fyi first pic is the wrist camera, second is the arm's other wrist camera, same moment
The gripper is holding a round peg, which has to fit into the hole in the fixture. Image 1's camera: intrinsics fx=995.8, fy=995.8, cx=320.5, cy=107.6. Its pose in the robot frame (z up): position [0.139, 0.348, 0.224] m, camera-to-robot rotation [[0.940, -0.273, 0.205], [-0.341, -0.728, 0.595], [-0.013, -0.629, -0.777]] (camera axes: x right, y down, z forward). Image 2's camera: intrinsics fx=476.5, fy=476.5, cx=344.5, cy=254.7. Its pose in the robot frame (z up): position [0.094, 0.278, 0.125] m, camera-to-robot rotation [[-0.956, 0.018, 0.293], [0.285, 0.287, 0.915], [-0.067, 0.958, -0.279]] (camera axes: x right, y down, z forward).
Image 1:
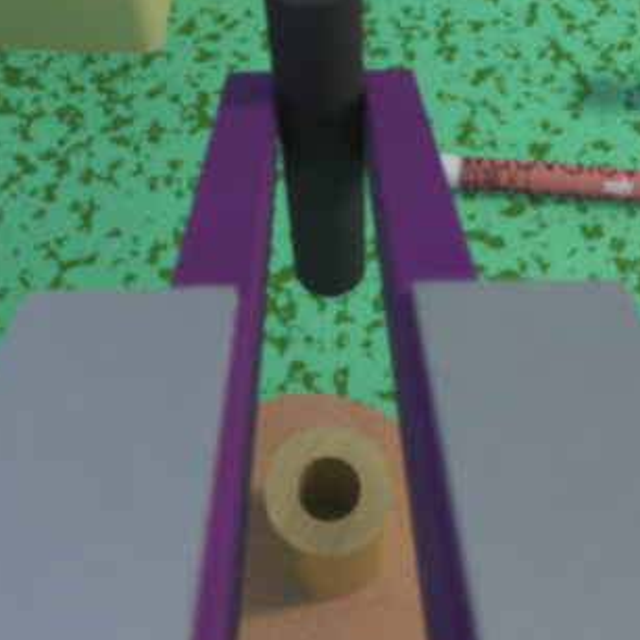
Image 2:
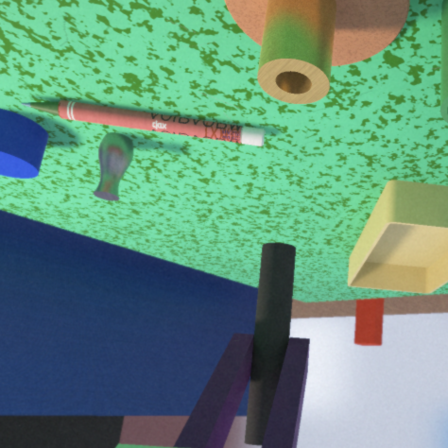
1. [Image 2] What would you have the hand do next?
Move the round peg 1.4 mm left and 18.9 mm to the near side. Then slide it straight in.
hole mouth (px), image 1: [328, 488]
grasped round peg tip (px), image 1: [330, 266]
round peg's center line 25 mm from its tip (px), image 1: [324, 179]
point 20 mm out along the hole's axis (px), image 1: [328, 453]
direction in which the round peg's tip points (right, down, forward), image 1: [0.04, 0.65, 0.76]
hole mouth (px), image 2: [293, 82]
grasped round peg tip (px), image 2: [279, 247]
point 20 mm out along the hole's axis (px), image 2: [288, 132]
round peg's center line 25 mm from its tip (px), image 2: [273, 315]
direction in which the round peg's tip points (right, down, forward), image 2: [0.04, -0.97, 0.26]
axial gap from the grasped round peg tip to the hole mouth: 56.2 mm
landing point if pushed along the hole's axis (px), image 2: [294, 112]
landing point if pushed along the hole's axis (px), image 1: [331, 398]
